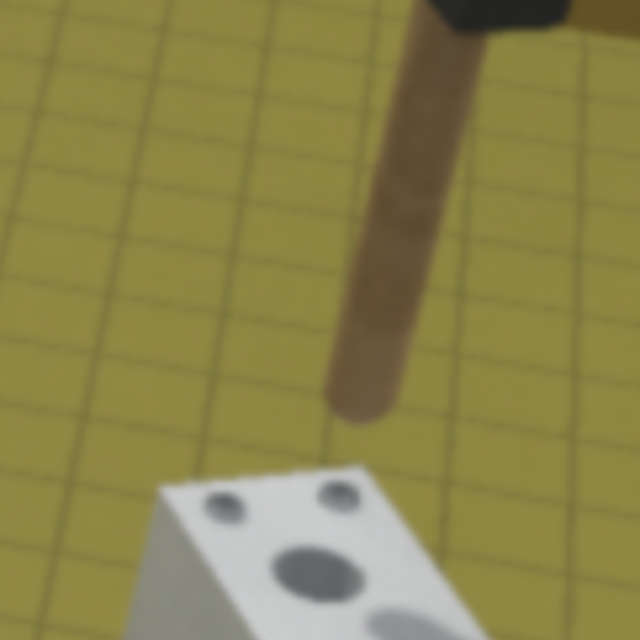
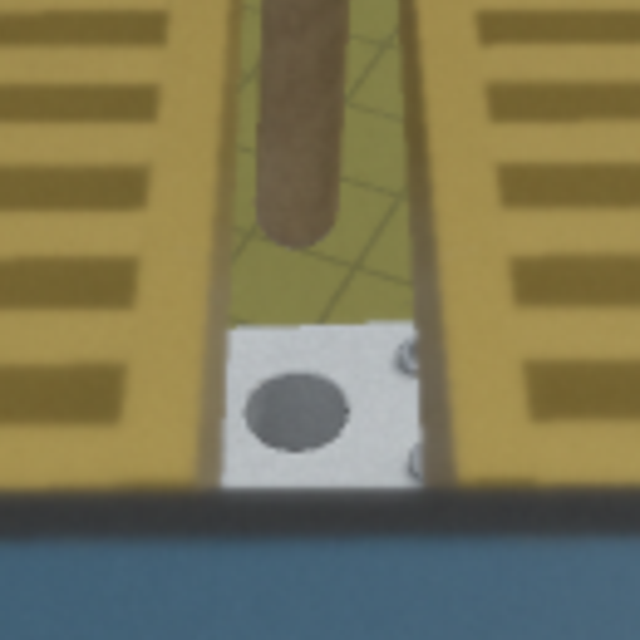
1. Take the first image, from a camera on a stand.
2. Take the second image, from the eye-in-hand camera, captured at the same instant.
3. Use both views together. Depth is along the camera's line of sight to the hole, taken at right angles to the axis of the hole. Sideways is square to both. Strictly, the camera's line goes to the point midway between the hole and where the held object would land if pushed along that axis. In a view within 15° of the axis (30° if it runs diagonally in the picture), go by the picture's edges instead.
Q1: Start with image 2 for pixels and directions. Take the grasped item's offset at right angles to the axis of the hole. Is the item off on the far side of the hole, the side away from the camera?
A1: Yes
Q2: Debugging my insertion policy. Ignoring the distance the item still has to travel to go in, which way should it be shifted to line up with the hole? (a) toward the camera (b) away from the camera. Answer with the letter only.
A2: a
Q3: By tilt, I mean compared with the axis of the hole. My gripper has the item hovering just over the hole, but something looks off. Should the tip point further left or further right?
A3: Further right.
